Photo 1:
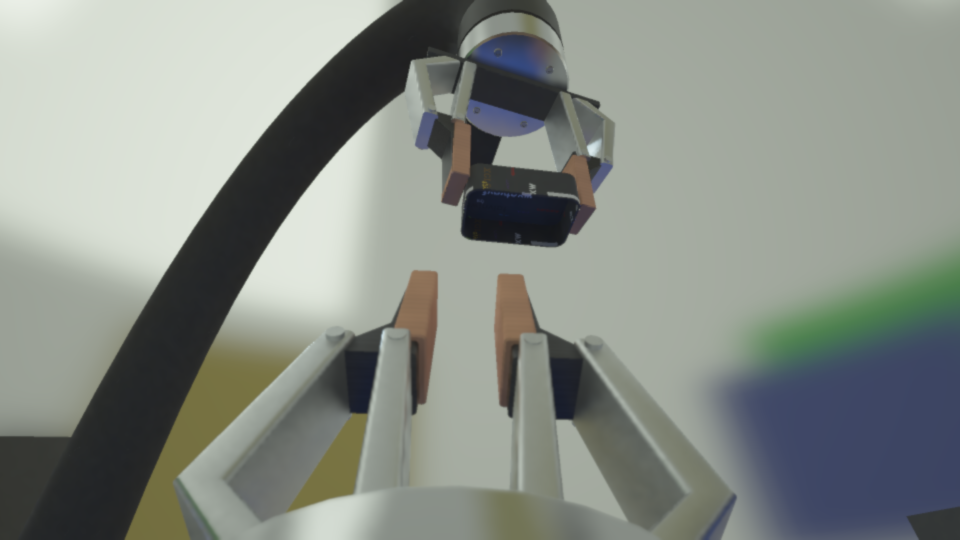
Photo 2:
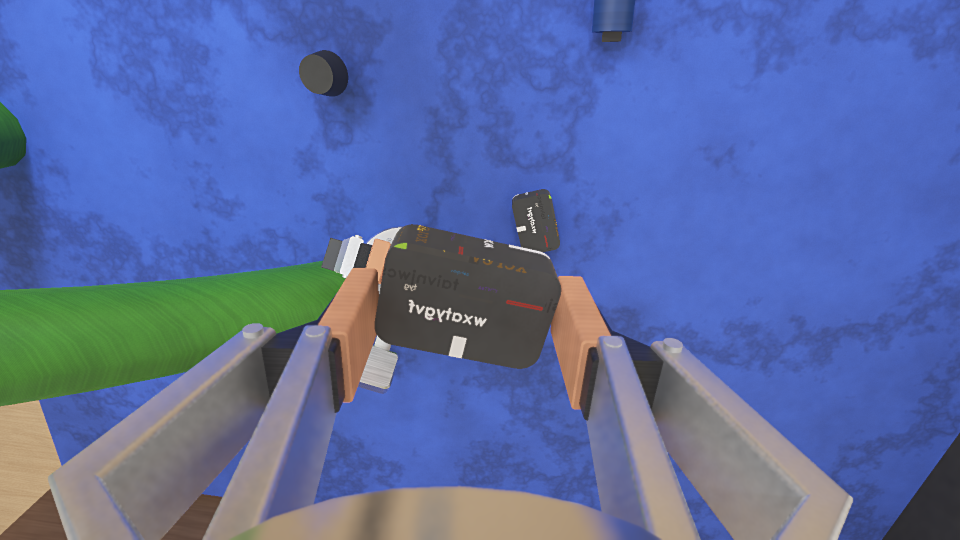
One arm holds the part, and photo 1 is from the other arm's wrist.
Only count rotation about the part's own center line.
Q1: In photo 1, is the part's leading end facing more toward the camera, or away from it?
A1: Toward
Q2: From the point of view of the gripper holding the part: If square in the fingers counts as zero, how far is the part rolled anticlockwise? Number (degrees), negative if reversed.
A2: -11
